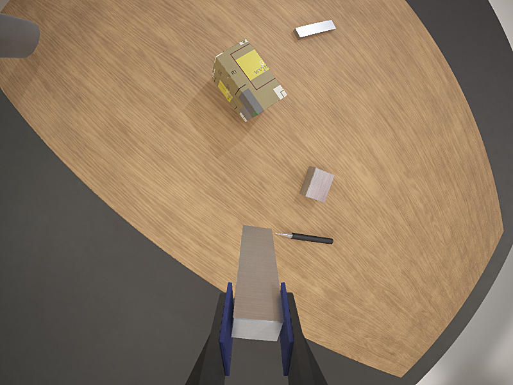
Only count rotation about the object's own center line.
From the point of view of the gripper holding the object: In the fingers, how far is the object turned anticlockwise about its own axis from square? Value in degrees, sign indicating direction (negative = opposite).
-9
